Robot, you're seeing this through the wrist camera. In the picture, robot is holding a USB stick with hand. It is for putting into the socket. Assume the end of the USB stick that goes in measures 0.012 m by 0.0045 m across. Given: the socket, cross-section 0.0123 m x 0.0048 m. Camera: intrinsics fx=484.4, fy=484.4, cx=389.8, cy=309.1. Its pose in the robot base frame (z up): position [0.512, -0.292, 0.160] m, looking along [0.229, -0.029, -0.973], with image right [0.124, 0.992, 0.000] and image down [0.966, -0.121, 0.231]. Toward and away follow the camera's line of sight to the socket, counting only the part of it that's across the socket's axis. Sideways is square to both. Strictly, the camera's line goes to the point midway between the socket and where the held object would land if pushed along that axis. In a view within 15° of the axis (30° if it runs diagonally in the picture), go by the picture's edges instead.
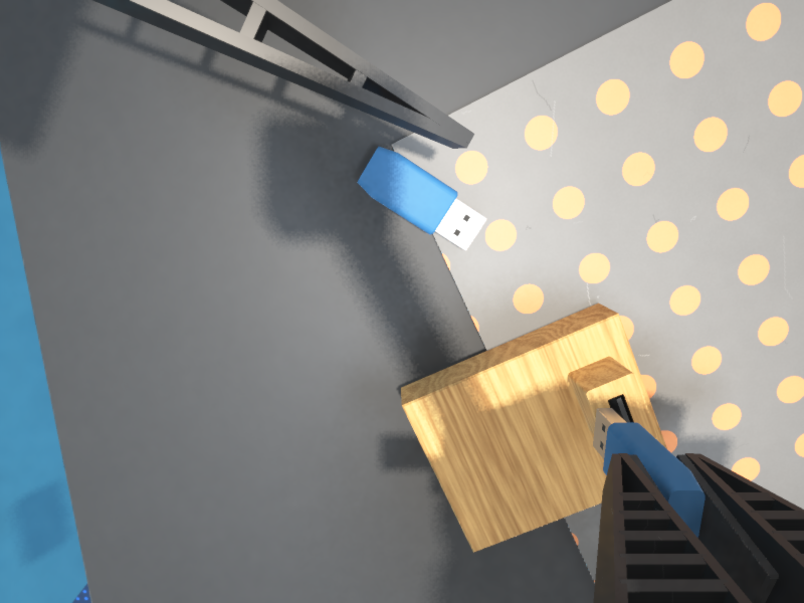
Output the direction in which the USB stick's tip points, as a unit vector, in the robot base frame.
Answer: [0.00, 0.00, -1.00]

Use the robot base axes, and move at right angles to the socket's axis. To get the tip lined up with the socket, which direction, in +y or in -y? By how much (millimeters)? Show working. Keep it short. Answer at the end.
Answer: Move right ≈ 6.5 mm, along [-0.62, 0.79, 0.00]
Move away from the camera ≈ 2.0 mm, along [0.79, 0.62, 0.00]
y: 6.5 × 0.79 + 2.0 × 0.62 = 6.4 mm
=> +y, 6.4 mm

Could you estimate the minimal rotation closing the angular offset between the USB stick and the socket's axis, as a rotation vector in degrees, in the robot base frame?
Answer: [0, 0, 0]

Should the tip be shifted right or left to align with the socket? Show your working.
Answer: Tip at (602, 427), socket at (622, 414)
Gap along the axis ≈ 1.1 mm
Pushed straight in, it lands at (600, 425)
Its miss has a component of 22.8 px left
Scale that way ≈ 3.52 px/mm
Offset = 22.8 / 3.52 = 6.5 mm
=> right

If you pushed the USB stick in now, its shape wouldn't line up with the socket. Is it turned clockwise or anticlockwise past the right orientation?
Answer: It's turned clockwise past it.

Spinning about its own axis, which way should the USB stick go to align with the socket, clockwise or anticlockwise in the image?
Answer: It should go anticlockwise.
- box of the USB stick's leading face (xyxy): [592, 407, 612, 446]
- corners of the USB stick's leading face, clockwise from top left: (596, 407), (612, 407), (607, 446), (592, 446)
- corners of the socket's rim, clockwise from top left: (607, 400), (623, 393), (636, 429), (621, 435)
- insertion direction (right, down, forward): [0.00, -0.23, 0.97]
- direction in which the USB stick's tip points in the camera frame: [0.00, -0.23, 0.97]
